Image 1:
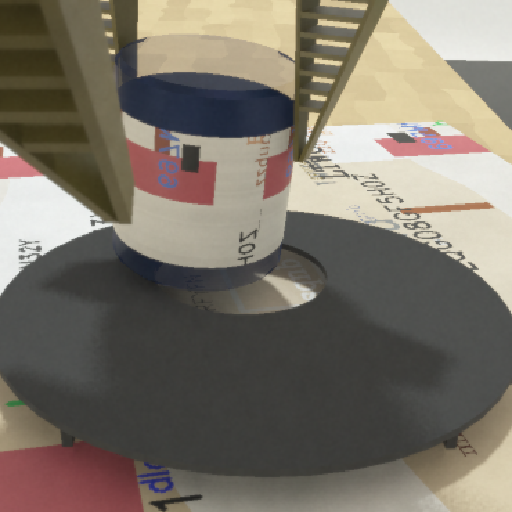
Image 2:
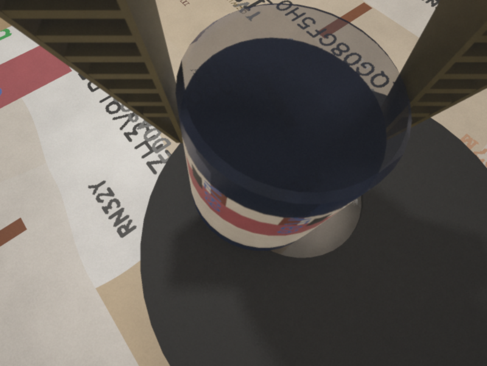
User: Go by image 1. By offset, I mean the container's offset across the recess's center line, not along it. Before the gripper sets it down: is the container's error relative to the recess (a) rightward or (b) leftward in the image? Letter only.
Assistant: b
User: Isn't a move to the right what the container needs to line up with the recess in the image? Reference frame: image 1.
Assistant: Yes
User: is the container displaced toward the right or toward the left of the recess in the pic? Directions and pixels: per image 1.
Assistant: toward the left
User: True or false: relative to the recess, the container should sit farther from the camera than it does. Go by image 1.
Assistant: False
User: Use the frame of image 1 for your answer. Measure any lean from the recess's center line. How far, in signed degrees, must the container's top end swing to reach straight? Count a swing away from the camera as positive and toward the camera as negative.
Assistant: +4.6°
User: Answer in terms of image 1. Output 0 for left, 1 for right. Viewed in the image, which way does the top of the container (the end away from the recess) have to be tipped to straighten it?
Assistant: 0
